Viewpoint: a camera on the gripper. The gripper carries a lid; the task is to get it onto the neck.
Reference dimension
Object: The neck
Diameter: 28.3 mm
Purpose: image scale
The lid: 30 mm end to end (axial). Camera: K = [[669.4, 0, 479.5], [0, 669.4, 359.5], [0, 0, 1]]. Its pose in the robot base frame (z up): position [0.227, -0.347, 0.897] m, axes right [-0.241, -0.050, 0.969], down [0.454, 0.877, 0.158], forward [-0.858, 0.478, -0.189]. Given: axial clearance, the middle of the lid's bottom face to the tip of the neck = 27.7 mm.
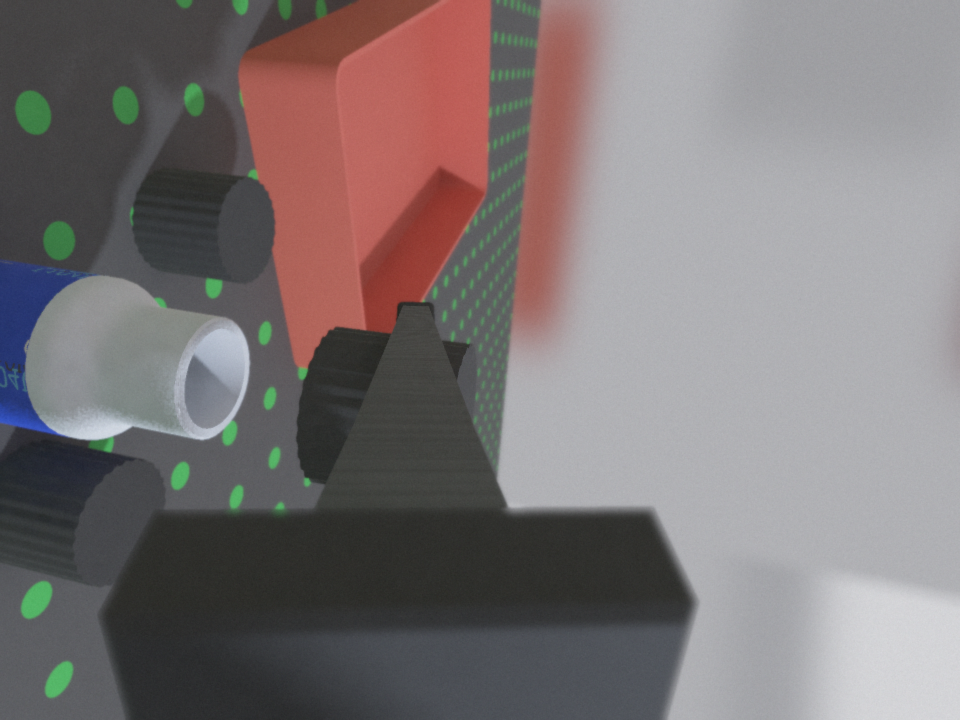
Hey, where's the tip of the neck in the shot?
(216,378)

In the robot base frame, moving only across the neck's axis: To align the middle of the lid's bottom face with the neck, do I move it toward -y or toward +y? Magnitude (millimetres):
-y, 1.3 mm

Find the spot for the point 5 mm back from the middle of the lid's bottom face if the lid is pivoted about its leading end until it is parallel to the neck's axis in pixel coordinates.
(350,408)

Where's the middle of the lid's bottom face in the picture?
(329,404)

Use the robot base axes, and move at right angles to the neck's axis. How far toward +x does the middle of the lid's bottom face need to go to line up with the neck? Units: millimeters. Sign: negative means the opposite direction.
0.0

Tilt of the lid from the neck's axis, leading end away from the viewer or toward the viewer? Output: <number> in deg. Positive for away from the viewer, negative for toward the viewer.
-3

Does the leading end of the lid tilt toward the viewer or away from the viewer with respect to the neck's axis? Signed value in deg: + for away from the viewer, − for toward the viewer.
-3

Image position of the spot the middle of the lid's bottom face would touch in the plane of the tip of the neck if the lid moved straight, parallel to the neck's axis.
(217,383)

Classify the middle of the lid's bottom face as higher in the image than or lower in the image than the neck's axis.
lower

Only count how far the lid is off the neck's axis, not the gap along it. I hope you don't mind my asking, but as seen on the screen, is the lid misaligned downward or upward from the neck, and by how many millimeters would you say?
Downward, 1.1 mm

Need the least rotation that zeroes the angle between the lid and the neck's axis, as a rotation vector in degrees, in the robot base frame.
[0, 4, 0]

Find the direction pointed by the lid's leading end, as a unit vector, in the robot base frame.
[0.06, 0.00, -1.00]

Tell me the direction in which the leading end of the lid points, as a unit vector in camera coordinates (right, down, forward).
[-0.98, -0.13, 0.13]

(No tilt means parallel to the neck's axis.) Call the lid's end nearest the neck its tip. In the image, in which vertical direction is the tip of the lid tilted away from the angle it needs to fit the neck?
Down

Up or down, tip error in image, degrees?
Down 2°

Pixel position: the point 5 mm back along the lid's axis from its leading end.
(350,407)

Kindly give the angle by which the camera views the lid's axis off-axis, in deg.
70°
